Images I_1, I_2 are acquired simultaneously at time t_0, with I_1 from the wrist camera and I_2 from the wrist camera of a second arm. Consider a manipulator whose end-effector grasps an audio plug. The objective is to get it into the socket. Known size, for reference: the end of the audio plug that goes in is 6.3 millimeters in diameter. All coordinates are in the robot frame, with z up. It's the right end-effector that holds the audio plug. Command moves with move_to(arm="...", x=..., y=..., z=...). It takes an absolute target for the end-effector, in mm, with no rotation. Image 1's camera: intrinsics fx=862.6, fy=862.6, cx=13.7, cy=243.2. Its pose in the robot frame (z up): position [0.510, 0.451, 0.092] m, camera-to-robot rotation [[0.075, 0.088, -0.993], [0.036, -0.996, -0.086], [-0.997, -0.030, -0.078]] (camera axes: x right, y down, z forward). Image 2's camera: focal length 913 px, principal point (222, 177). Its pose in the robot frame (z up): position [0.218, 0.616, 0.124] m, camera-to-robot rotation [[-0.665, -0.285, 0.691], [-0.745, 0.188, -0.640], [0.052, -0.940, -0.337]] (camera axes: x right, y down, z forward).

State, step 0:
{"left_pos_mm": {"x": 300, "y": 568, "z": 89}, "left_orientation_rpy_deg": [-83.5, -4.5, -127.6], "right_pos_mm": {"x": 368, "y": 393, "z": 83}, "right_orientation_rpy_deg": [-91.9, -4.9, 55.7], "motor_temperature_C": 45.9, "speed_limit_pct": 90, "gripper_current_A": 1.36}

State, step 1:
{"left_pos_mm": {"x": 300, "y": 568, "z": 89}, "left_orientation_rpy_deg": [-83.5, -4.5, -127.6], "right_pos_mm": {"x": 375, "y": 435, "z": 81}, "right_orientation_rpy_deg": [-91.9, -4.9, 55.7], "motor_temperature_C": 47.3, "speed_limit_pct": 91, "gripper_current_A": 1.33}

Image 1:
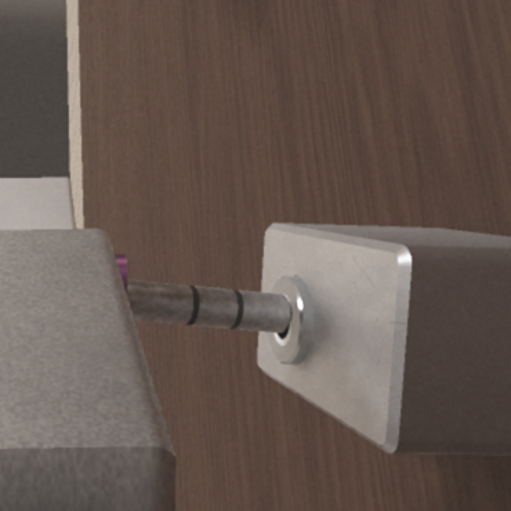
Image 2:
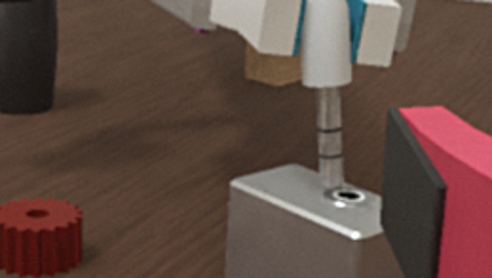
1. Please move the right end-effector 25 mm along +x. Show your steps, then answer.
Now at {"x": 375, "y": 435, "z": 81}
Move by {"x": 25, "y": 0, "z": 0}
x: 375 + 25 = 400
y: 435 + 0 = 435
z: 81 + 0 = 81
Answer: move_to(arm="right", x=400, y=435, z=81)
